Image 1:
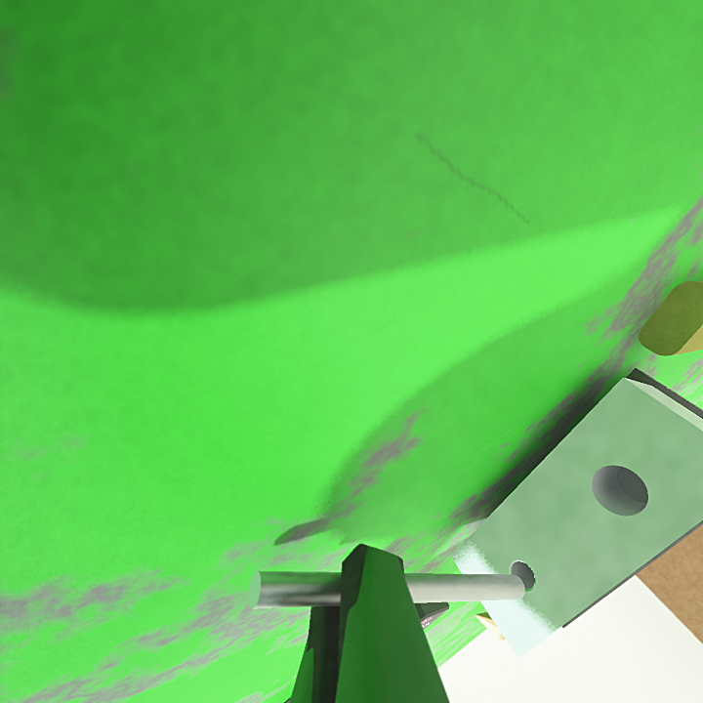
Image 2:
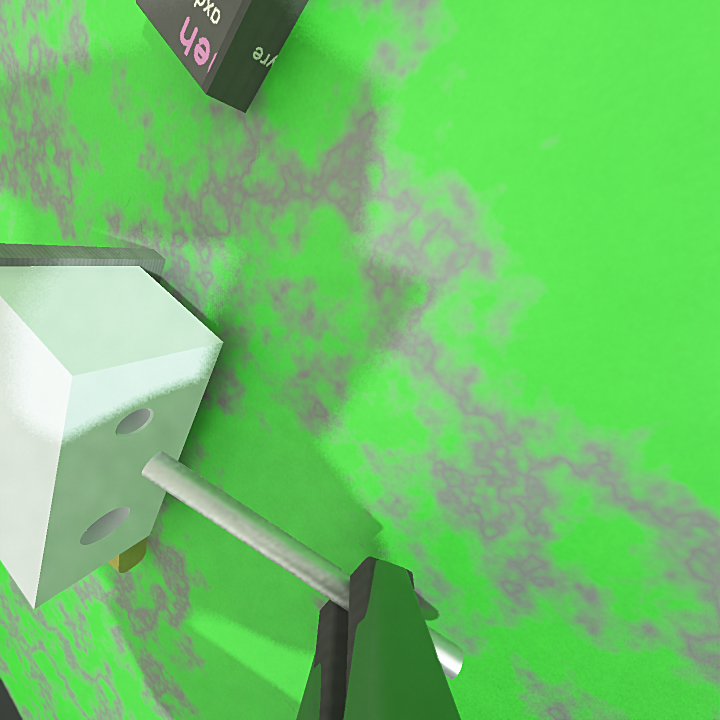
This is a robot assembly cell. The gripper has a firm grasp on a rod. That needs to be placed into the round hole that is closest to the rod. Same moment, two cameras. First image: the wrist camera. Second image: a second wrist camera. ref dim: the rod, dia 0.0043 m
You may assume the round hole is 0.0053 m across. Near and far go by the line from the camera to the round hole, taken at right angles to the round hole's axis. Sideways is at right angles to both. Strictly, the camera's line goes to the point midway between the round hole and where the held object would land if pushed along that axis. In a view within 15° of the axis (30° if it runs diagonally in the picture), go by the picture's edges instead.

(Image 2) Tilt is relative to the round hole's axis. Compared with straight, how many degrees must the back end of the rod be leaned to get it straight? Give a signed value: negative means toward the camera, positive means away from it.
-9°
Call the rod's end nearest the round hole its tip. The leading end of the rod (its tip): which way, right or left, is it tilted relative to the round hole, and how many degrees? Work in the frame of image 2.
Left, 12°
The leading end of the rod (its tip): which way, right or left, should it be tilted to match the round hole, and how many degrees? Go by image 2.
Right, 12°
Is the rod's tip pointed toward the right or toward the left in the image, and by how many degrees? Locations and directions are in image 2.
Toward the left, 12°
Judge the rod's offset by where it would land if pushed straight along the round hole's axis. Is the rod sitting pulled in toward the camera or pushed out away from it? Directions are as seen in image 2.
Pushed out away from the camera, 1 mm.
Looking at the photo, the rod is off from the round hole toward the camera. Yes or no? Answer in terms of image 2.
No
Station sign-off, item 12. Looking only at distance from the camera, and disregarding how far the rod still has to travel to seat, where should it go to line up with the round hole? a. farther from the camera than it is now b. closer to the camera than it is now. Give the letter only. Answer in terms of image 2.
b
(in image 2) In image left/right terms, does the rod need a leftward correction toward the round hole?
No
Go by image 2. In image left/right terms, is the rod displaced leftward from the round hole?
Yes
